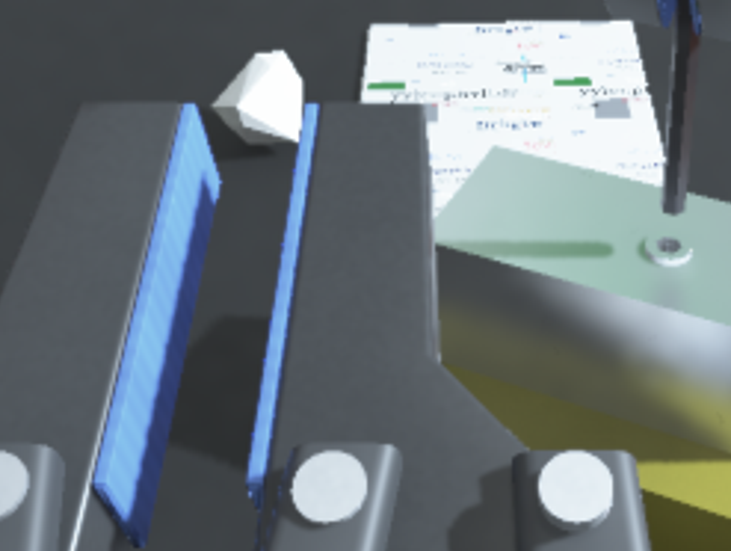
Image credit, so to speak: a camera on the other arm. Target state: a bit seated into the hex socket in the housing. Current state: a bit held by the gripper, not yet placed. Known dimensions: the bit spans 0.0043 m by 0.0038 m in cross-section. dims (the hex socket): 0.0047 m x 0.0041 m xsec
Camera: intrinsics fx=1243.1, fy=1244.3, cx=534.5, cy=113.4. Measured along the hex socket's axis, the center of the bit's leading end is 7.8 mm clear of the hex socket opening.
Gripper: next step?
It's lined up and straight, so guide it straight in.
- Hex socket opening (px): (668, 245)
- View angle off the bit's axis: 53 degrees
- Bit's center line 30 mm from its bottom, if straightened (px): (684, 56)
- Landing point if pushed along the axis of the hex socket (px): (669, 245)
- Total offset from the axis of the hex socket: 0.1 mm
